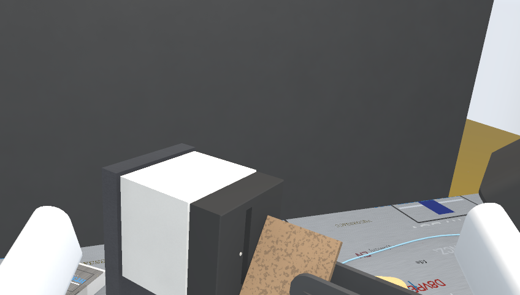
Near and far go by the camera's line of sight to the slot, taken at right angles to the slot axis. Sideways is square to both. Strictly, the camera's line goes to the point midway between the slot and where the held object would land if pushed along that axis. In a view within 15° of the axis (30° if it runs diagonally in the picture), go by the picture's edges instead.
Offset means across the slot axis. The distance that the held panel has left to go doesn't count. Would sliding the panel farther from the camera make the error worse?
Yes

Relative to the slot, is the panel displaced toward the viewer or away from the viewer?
Away from the viewer

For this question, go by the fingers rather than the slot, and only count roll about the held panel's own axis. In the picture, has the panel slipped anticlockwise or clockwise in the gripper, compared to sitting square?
clockwise

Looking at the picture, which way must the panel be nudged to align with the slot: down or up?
Up

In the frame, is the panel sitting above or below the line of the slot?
Below

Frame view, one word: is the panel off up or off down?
down

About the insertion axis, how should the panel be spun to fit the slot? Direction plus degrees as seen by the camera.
CCW 31°

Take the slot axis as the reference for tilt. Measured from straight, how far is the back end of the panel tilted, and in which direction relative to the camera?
3°, away from the camera
